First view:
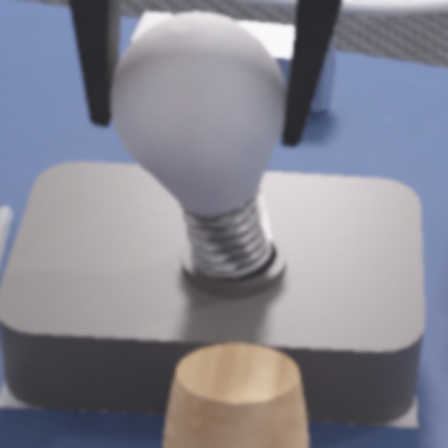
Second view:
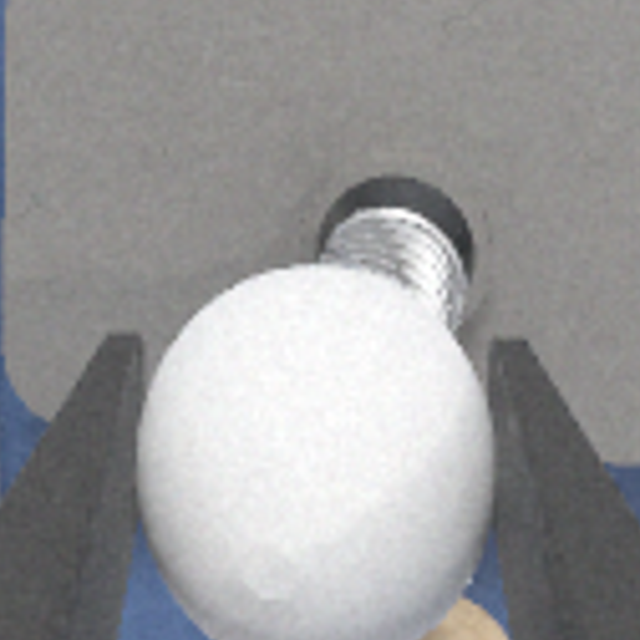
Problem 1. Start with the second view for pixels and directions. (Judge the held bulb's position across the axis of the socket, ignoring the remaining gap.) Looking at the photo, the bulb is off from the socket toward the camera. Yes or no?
No
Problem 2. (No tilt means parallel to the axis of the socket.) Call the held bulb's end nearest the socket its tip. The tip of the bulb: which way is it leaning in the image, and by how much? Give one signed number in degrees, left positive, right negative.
-10°
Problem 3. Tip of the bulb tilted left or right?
Right
